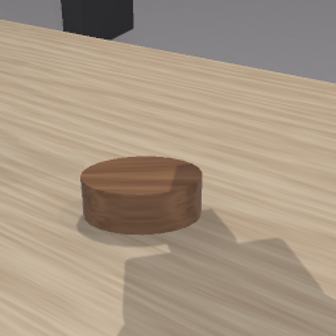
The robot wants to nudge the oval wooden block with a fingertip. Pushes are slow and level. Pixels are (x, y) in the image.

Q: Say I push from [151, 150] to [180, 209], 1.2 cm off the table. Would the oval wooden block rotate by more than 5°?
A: Yes.
